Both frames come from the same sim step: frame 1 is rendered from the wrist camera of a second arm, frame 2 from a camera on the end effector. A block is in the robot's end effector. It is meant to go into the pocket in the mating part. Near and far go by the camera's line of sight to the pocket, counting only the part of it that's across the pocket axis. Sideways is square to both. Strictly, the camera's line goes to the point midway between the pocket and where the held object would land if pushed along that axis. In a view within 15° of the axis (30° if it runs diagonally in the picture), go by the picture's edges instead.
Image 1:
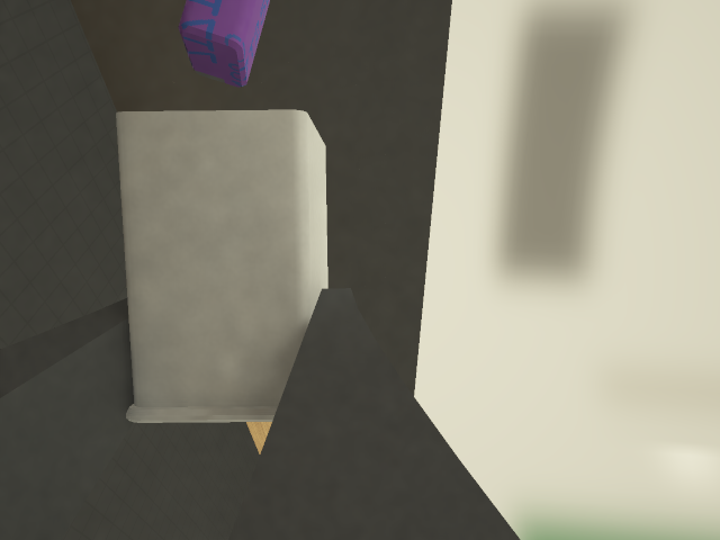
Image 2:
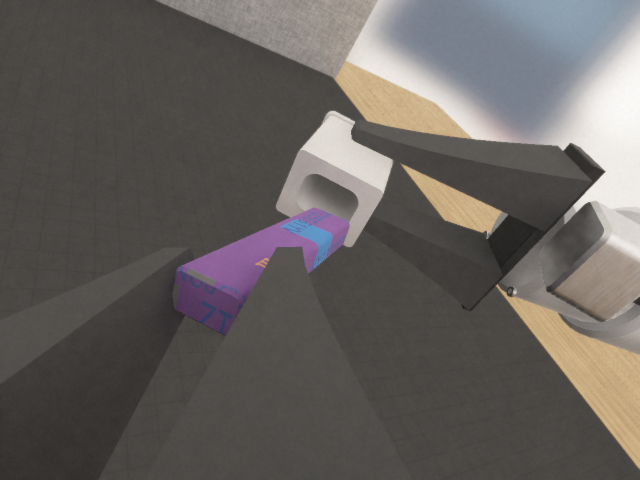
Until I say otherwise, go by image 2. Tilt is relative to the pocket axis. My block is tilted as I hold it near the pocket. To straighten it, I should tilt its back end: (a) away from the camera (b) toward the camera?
a
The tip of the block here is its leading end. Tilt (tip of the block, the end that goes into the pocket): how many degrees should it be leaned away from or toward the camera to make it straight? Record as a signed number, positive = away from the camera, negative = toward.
-14°
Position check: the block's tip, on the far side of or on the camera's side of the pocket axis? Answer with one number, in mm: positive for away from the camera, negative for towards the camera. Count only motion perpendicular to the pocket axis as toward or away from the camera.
2.6
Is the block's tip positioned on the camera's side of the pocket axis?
No
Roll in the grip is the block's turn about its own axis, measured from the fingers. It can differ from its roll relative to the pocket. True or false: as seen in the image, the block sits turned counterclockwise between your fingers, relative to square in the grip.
False
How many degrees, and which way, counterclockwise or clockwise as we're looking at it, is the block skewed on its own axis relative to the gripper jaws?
20 degrees clockwise
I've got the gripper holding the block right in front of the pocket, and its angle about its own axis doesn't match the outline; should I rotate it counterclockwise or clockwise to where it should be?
Rotate it 10° clockwise.
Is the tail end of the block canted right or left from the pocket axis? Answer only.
Left
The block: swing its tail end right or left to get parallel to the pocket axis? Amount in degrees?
Right, 12°
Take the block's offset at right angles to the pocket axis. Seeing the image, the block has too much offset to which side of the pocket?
The right
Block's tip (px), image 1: (214, 62)
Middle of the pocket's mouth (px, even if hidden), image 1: (239, 133)
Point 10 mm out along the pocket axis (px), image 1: (237, 73)
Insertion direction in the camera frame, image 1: [0.01, 0.99, 0.10]
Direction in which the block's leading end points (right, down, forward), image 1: [-0.23, 0.97, -0.11]
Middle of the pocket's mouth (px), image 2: (326, 201)
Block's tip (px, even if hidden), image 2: (327, 226)
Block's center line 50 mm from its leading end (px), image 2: (256, 270)
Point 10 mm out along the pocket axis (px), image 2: (319, 214)
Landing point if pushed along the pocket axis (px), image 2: (334, 212)
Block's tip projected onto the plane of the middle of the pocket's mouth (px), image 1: (217, 128)
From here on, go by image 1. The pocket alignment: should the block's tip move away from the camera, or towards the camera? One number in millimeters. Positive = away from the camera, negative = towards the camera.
3.3
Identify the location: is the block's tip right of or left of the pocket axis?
Left
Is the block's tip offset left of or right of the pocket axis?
Left
